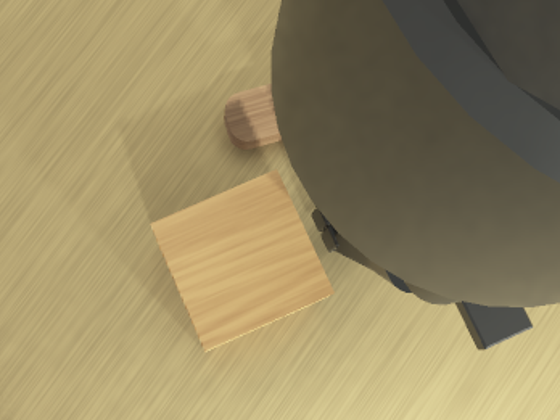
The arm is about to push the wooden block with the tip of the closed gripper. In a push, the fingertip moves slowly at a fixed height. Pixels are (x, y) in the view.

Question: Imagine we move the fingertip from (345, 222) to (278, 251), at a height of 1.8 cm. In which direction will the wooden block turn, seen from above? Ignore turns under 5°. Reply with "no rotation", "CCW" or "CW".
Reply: no rotation
